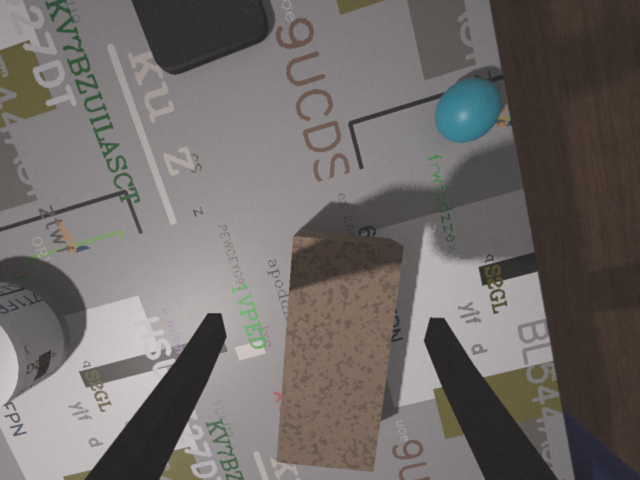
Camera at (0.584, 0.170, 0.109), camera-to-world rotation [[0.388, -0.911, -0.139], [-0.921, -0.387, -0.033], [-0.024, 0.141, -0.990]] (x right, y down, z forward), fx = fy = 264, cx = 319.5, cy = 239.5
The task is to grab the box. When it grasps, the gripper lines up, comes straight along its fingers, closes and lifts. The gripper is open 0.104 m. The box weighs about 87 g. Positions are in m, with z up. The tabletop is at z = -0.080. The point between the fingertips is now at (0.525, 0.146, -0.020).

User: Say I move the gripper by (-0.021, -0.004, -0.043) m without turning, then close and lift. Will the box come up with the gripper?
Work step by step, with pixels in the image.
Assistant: Open fingertips: (242, 325) and (394, 328)
Their height above the table: 0.018 m
Way in: clear.
The fingers overlap it by 0.021 m from their tips.
Width at the pads: 0.065 m
Once gripped, the pads press on it head-on.
Weight: about 87 g
Center of mass: (334, 346)
The pads can hold that.
Answer: Yes

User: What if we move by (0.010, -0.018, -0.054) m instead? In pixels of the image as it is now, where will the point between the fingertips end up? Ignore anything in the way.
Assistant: (353, 288)
